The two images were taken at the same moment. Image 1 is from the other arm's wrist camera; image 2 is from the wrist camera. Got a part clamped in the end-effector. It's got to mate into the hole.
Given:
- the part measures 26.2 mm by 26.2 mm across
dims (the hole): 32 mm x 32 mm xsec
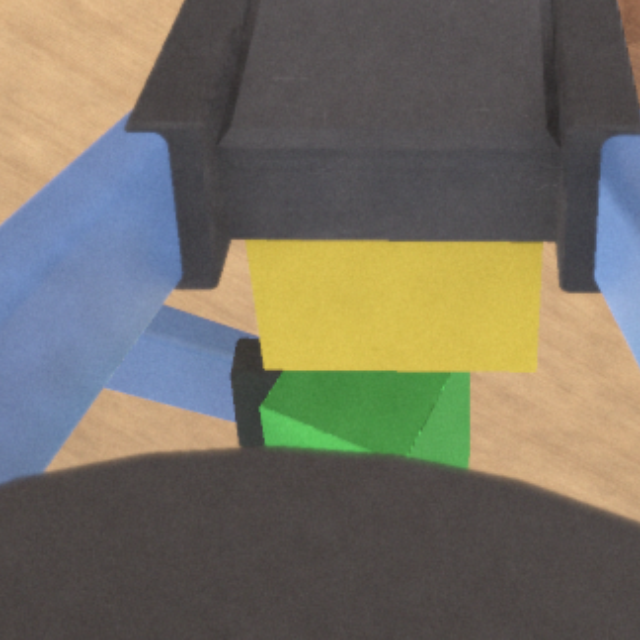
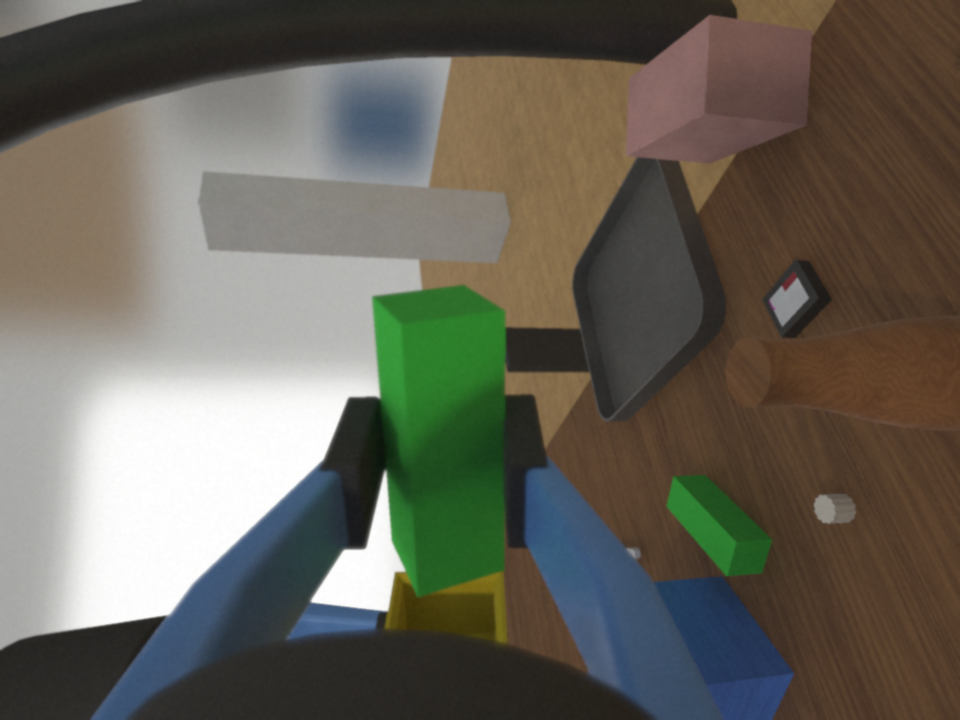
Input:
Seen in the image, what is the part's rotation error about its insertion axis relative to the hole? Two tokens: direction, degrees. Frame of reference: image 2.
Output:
anticlockwise 23

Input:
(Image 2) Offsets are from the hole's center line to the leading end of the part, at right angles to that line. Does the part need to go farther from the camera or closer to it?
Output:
Farther from the camera, by 8 mm.

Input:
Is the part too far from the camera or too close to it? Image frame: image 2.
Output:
Too close to the camera, by 8 mm.

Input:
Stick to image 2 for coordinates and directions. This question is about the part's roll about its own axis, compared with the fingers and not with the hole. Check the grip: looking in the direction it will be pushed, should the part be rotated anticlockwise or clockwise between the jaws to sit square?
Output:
It should be rotated clockwise between the jaws.
